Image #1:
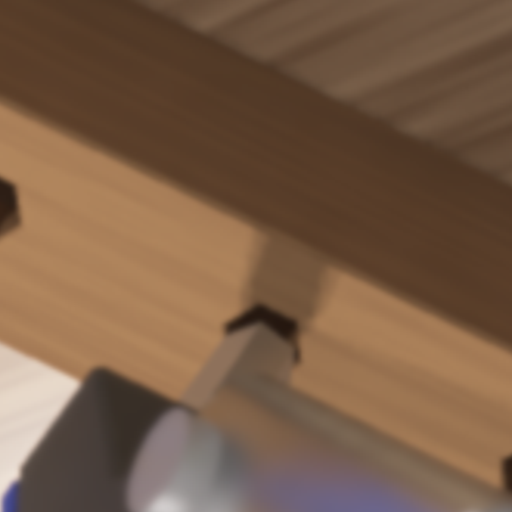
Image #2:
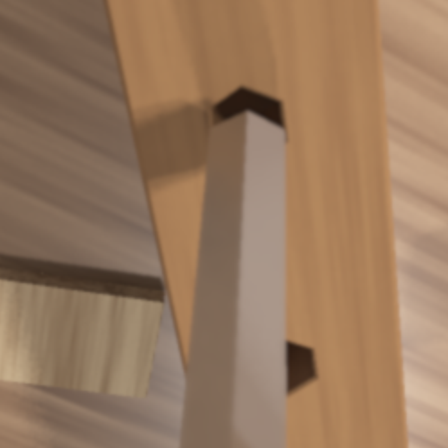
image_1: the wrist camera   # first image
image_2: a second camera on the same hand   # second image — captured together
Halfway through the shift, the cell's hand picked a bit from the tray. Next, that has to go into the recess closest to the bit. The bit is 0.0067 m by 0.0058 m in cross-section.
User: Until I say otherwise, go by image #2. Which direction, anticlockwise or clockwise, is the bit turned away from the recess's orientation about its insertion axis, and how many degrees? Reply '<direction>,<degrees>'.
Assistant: clockwise,8
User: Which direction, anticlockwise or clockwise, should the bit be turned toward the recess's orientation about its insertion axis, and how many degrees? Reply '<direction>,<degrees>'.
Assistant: anticlockwise,8
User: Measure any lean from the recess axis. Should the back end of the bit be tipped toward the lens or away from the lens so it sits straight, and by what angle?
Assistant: Toward the lens, 8°
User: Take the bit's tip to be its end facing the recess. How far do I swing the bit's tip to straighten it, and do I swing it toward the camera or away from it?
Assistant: 8°, away from the camera
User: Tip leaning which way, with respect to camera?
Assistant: Toward the camera.
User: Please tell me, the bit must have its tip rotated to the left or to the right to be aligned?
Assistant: To the left.
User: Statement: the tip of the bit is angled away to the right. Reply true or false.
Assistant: true
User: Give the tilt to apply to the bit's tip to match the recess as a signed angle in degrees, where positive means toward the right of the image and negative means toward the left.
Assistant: -4°
